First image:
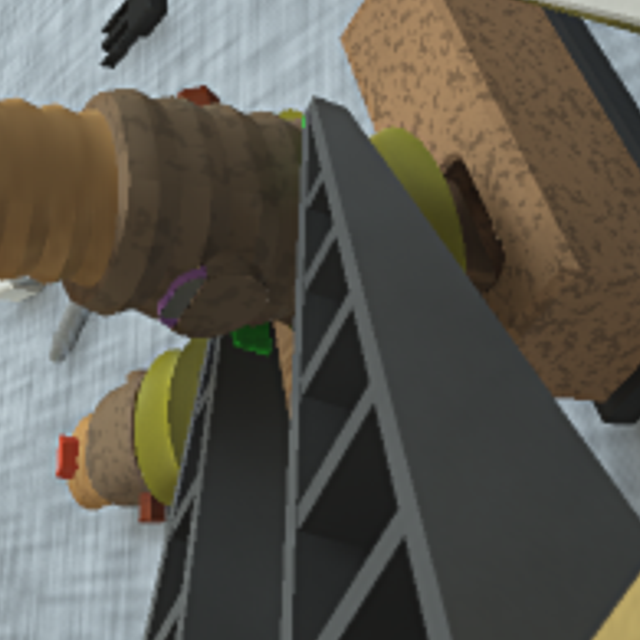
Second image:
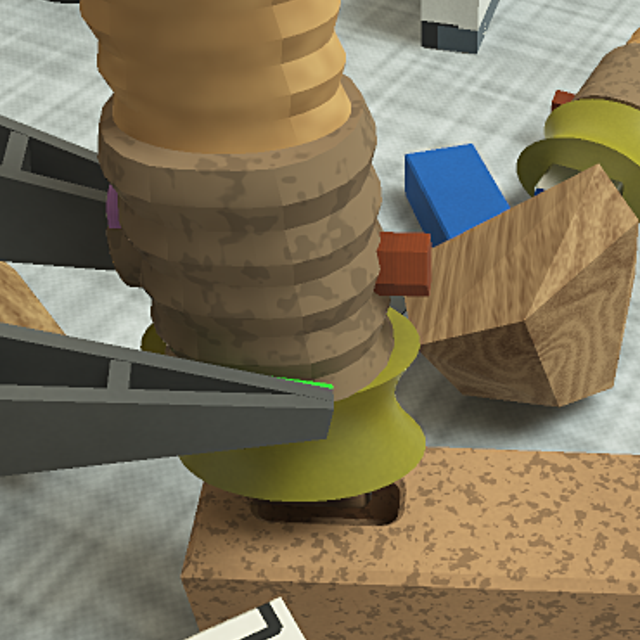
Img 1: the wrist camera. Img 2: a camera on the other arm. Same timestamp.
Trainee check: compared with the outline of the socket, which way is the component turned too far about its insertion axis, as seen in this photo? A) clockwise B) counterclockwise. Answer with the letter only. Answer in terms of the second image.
A

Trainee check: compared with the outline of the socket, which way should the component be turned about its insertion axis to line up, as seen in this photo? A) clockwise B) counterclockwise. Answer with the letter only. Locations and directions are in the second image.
B

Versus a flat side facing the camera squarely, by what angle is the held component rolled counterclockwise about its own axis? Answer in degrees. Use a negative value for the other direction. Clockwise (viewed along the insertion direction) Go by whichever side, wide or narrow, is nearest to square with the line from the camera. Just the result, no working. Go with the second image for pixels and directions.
-17

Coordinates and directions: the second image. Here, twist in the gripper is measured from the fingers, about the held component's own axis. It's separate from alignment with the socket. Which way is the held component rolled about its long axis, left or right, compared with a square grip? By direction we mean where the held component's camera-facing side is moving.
left

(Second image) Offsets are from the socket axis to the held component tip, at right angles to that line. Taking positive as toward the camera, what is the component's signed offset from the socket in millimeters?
-1 mm

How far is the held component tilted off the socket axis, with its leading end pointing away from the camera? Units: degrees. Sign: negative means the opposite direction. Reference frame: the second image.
-1
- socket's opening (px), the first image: [464, 223]
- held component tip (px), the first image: [465, 239]
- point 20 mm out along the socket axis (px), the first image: [352, 205]
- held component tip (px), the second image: [311, 491]
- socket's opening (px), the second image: [328, 496]
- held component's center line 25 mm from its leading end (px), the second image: [285, 365]
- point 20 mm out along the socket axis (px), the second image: [316, 400]
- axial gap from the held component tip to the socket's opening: 1 mm
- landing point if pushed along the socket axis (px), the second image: [311, 494]
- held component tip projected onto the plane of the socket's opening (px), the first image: [468, 239]
